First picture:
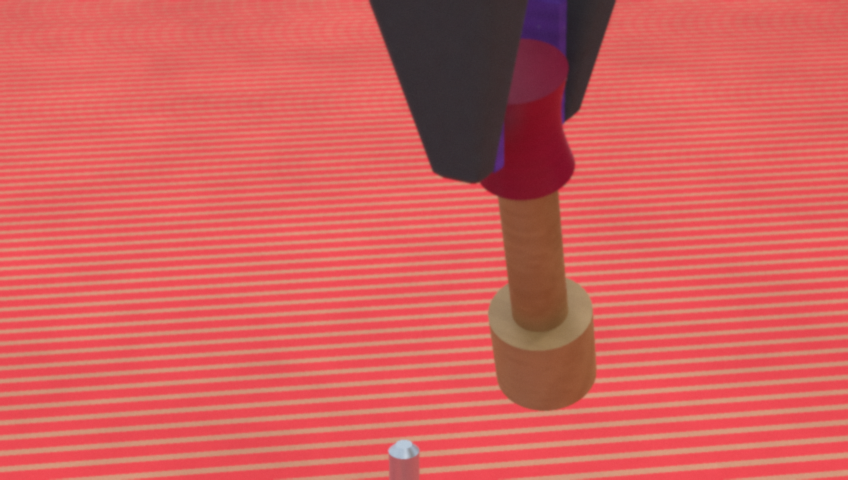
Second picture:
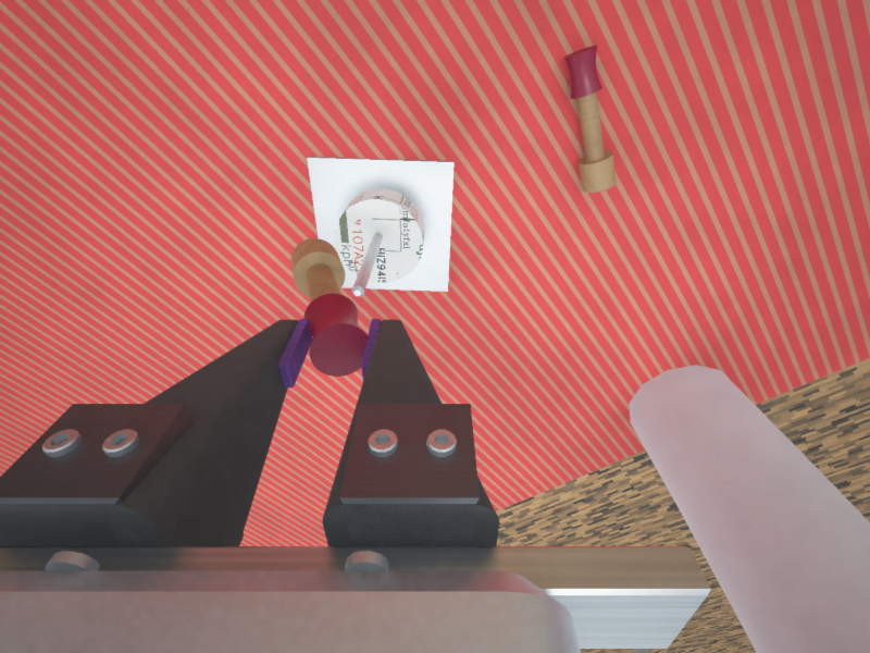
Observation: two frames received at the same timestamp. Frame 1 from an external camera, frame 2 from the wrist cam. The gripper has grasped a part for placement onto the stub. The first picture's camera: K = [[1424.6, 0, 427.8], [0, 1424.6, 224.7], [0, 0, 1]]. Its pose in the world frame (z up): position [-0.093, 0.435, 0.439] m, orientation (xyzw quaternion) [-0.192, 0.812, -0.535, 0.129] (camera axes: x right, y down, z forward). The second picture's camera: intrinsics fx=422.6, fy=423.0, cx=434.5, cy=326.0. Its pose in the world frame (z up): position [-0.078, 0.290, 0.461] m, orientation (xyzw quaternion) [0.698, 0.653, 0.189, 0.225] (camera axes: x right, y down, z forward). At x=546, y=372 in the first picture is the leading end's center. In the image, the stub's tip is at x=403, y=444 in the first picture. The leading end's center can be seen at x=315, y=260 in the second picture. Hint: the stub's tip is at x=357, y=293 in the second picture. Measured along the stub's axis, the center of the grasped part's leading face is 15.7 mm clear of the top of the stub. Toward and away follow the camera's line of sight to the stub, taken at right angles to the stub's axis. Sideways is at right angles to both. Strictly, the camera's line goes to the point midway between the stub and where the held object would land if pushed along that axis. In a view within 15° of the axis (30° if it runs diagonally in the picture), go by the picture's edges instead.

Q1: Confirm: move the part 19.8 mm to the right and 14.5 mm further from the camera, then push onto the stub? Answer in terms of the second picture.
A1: No. Tilt the part's back end 16 degrees to the left and 14 degrees further from the camera, pivoting on its leading end. Then make that move, and slide it straight on.
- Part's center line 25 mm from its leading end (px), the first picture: x=535, y=269
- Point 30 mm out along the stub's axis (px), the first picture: x=401, y=290
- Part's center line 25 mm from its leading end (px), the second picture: x=322, y=287
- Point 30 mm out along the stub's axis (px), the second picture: x=342, y=333
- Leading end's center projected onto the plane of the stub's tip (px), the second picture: x=325, y=243
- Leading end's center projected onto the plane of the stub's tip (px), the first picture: x=543, y=451
